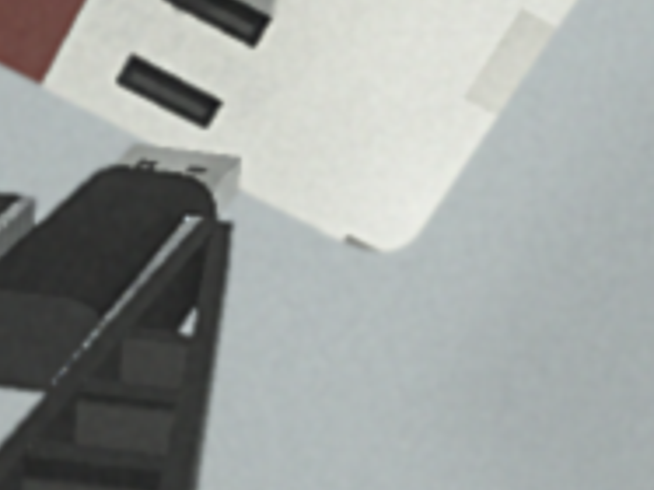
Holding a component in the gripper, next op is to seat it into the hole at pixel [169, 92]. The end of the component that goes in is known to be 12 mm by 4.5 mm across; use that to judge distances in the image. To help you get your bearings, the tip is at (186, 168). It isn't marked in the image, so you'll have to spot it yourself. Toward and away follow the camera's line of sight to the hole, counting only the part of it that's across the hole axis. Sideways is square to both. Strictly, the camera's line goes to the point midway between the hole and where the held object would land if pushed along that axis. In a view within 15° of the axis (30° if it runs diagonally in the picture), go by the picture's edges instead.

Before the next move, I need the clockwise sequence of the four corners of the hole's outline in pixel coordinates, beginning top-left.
(130, 51), (225, 101), (206, 132), (113, 83)
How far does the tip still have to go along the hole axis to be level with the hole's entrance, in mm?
16 mm
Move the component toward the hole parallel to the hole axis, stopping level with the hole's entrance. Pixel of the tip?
(226, 98)
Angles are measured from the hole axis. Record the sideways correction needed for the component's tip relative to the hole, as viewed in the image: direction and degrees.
Left, 6°
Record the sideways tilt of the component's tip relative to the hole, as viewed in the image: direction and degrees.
Right, 6°
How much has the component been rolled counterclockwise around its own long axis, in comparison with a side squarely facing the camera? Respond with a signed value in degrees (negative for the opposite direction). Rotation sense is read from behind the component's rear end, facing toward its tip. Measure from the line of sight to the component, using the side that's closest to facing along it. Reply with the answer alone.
35
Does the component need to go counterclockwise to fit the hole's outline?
No
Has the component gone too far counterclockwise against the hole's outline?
Yes
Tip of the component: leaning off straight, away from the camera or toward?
Away
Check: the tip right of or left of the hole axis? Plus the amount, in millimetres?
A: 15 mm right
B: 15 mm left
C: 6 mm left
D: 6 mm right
D
